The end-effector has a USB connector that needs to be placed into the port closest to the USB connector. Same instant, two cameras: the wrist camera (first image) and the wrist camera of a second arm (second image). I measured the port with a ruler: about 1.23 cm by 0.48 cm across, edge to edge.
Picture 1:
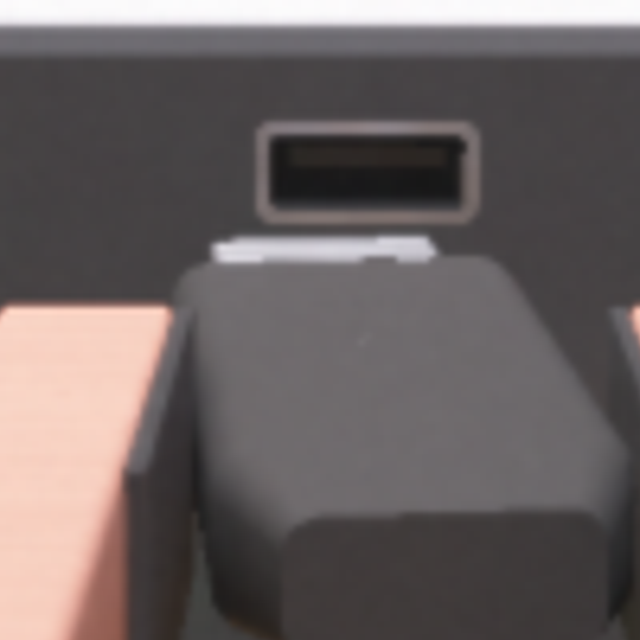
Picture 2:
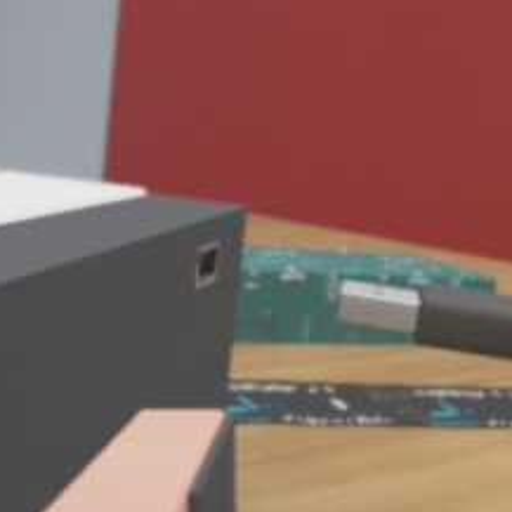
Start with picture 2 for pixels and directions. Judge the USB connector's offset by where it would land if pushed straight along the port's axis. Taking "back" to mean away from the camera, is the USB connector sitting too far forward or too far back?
too far forward
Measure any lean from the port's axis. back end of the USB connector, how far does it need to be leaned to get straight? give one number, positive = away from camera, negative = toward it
-7°
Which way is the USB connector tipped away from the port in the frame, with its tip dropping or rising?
rising
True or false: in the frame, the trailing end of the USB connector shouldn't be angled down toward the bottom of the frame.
True
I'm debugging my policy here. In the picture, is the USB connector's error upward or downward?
Downward
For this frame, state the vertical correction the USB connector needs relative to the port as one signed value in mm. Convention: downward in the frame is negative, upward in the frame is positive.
+3 mm
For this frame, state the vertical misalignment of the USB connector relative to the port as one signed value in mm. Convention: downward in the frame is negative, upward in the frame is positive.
-3 mm
